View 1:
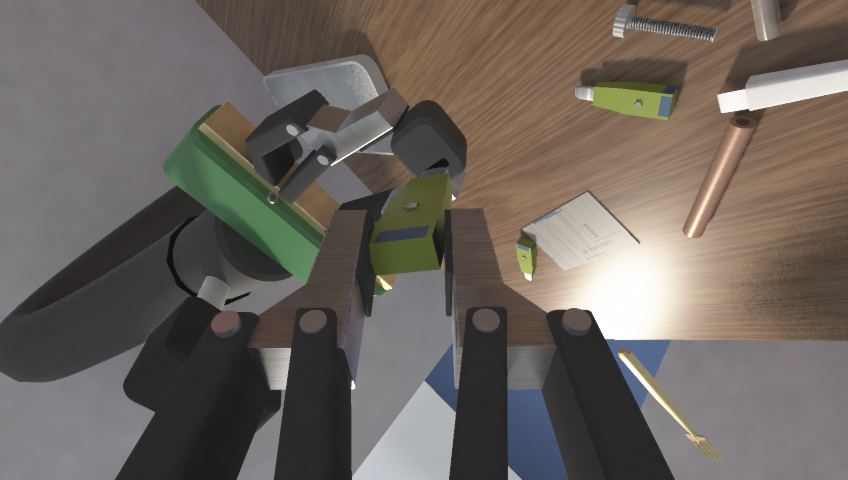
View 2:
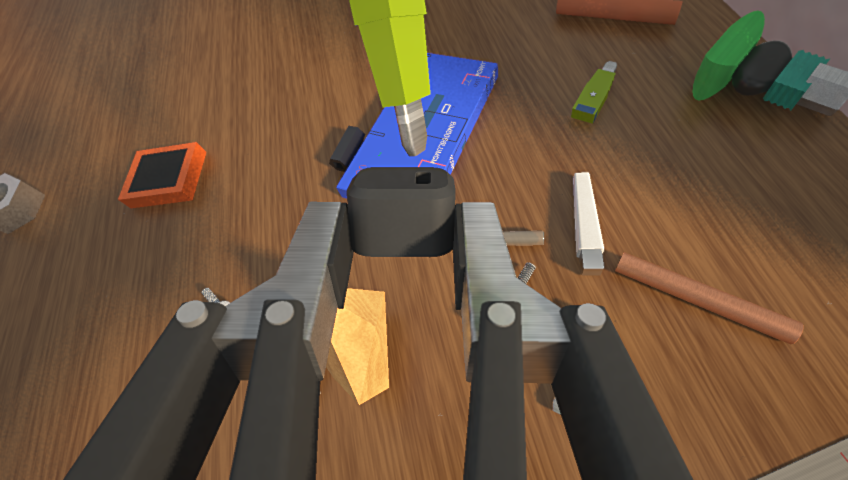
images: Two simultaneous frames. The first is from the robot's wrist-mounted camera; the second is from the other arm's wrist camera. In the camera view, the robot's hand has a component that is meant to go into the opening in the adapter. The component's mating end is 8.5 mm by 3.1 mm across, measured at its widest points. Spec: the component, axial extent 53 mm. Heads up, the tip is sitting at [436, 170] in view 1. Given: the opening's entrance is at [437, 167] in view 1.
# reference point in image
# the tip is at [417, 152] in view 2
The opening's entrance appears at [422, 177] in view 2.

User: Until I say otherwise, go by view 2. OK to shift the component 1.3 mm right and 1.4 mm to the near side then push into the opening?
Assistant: Not yet. Tilt the component's back end 10 degrees right and 2 degrees to the near side, pivoting on its tip. Turn it 25 degrees counterclockwise, as seen from its back end. Then make that move, and slide it straight in.
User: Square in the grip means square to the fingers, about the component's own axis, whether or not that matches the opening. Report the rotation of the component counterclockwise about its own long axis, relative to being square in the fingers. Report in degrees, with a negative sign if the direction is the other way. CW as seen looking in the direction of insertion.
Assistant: 12
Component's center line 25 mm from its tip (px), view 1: [424, 203]
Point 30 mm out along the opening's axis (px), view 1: [430, 220]
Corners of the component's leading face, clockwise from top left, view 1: [427, 169], [444, 166], [445, 172], [429, 175]
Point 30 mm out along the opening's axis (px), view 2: [422, 35]
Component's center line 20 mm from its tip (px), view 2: [400, 60]
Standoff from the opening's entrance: 5.4 mm
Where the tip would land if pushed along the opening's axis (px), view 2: [417, 175]
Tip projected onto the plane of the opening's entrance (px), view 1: [437, 162]
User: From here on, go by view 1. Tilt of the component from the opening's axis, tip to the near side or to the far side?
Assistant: Far side
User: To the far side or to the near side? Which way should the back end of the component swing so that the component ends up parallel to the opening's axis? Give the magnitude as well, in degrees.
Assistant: Far side, 9 degrees
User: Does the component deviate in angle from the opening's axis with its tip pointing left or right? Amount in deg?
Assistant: Right, 6 degrees
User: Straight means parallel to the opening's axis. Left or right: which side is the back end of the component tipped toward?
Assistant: Left
